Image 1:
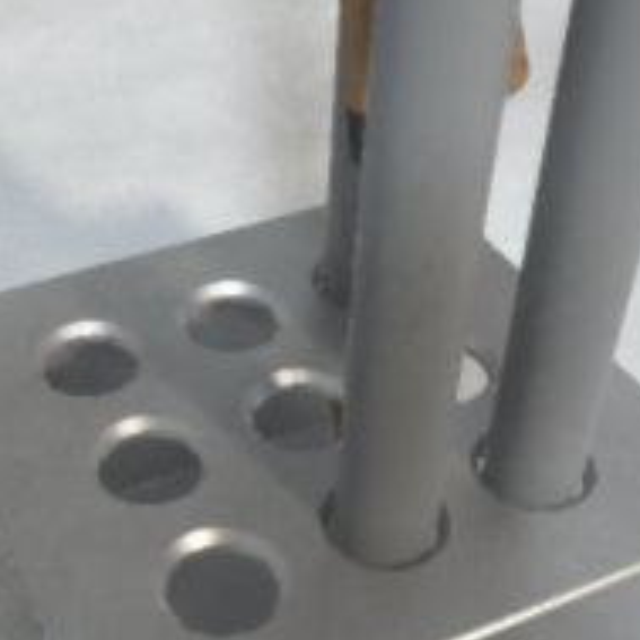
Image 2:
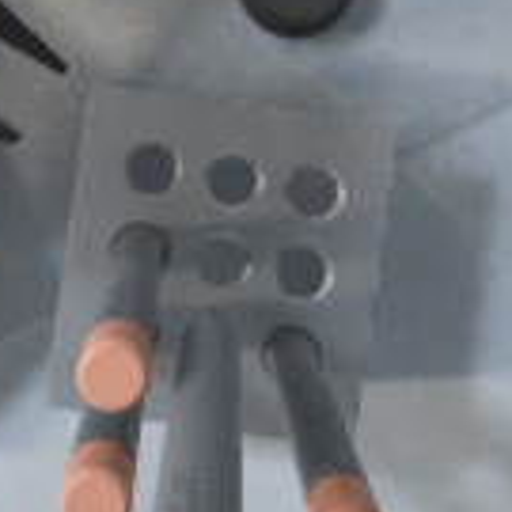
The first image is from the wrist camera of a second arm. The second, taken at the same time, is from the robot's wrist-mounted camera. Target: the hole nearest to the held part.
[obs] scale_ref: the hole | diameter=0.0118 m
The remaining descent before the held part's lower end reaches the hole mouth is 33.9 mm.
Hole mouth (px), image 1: (301, 409)
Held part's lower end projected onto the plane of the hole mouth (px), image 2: (210, 276)
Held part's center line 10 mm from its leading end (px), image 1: (367, 69)
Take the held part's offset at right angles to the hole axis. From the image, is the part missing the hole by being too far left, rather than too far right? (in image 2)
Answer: Yes
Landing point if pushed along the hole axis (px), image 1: (337, 412)
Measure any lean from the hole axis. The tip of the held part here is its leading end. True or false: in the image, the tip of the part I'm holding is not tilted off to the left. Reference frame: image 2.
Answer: True
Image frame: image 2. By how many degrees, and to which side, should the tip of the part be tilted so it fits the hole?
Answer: 2° to the left
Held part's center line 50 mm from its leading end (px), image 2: (207, 385)
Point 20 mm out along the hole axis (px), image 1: (308, 271)
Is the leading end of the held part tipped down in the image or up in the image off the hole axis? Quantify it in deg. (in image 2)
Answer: Up, 1 degree
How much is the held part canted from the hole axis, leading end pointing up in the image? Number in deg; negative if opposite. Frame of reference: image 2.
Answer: +1
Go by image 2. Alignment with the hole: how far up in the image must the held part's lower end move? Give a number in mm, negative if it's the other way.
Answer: +3.2
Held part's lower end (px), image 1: (356, 161)
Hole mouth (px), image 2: (221, 262)
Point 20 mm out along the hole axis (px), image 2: (224, 280)
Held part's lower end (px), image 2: (213, 309)
